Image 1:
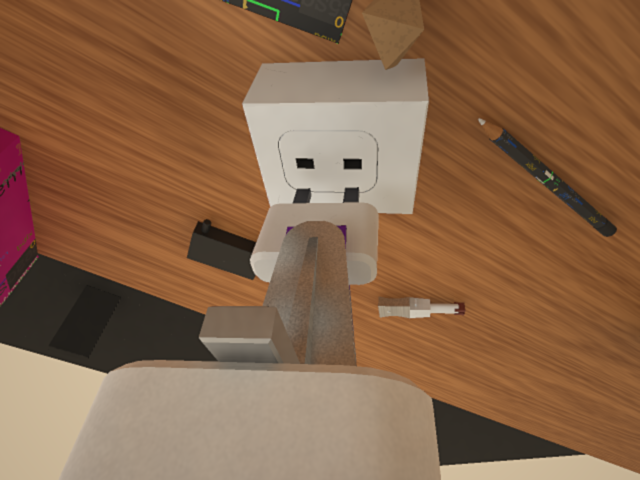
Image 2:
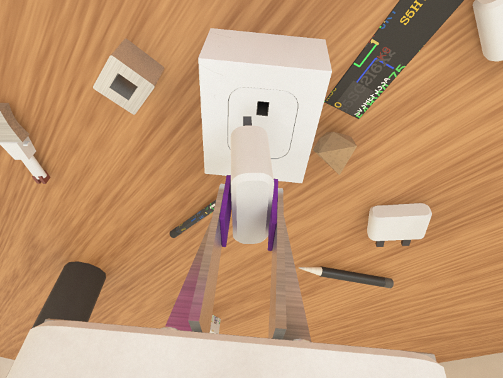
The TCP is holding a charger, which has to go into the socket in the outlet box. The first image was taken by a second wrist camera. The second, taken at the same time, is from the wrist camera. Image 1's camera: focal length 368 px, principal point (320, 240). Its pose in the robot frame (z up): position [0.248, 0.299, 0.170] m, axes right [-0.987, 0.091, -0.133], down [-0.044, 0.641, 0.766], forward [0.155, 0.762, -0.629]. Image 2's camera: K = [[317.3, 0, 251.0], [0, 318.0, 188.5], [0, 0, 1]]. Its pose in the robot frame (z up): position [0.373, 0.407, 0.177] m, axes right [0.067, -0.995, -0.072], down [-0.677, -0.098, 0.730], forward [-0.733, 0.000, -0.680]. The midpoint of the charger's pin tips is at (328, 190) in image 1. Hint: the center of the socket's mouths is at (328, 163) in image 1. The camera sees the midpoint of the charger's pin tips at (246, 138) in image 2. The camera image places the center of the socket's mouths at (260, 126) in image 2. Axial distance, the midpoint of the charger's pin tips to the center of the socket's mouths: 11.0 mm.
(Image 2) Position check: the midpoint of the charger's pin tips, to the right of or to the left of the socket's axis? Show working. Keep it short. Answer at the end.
Tip at (246, 138), socket at (260, 126)
Gap along the axis ≈ 11.0 mm
Pushed straight in, it lands at (248, 126)
Its miss has a component of 12.3 px to the left
Scale that way ≈ 1.86 px/mm
Offset = 12.3 / 1.86 = 6.6 mm
Final answer: Left
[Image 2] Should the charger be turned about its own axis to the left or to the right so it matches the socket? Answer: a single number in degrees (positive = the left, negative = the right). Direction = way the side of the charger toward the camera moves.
-3
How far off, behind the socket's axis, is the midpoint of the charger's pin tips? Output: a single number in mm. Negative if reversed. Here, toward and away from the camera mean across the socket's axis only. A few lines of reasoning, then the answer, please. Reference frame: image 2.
Image 2: tip at (246, 138), socket at (260, 126)
Image 1: tip at (328, 190), socket at (328, 163)
Let g be the gap along the axis, d the offset away from image 2's camera, and s the offset to the right in image 2
s ≈ -6.6 mm
In image 2 it looks 6.8 mm out along the axis: 0.59 g + 0.81 d + 0.03 s = 6.8
In image 1 it looks 11.8 mm out along the axis: 0.63 g - 0.16 d - 0.76 s = 11.8
Solving: g = 10.9 mm, d = 0.7 mm
Final answer: 0.7
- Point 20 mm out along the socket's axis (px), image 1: (323, 193)
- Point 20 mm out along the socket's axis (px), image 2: (258, 150)
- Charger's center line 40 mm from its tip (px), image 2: (250, 198)
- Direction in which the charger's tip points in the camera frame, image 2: [-0.05, -0.74, 0.67]
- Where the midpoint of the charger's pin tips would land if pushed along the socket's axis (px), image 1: (330, 175)
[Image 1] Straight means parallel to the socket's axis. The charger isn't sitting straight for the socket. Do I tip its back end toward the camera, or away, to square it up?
Away
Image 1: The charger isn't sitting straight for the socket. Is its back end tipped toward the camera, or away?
Toward
